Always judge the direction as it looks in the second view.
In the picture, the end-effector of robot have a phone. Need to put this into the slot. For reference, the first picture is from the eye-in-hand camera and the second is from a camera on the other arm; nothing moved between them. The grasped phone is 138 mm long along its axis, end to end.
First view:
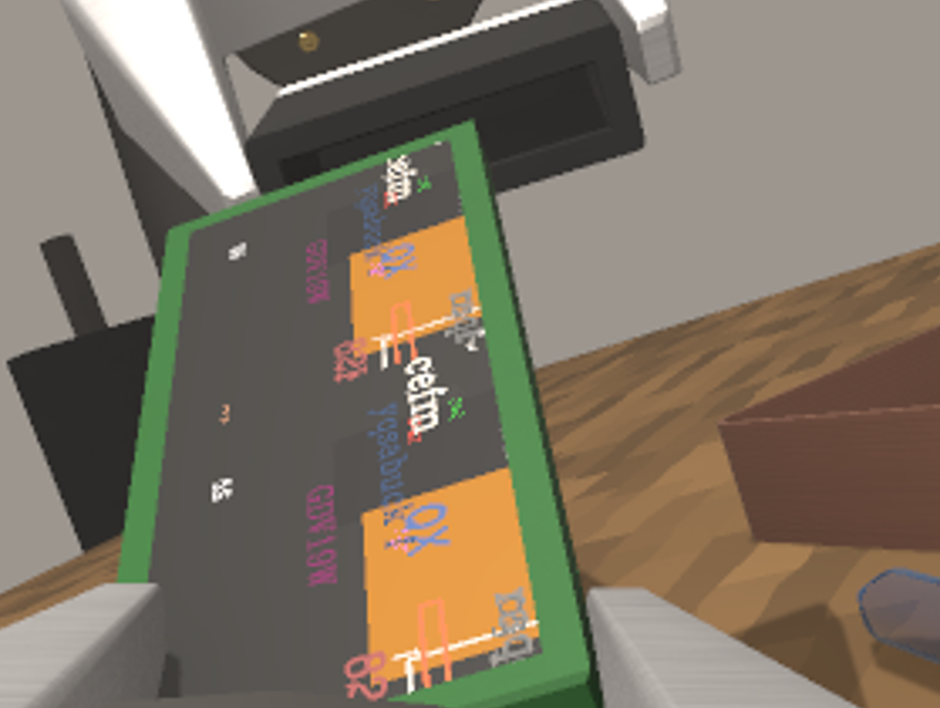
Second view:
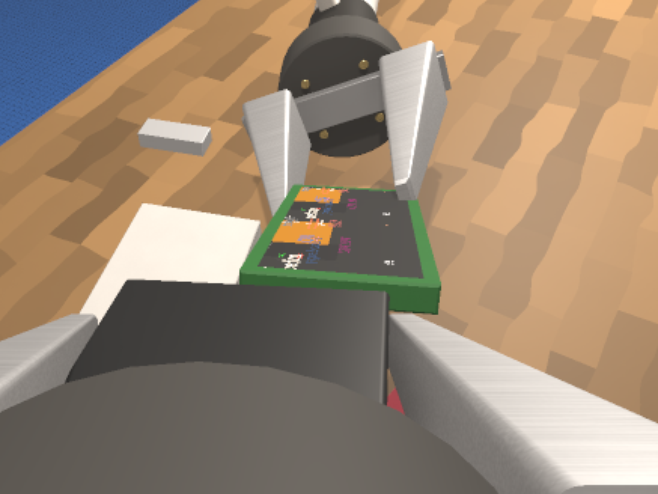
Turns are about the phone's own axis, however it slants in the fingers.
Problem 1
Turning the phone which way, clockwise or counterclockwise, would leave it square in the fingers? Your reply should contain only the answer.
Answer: Counterclockwise
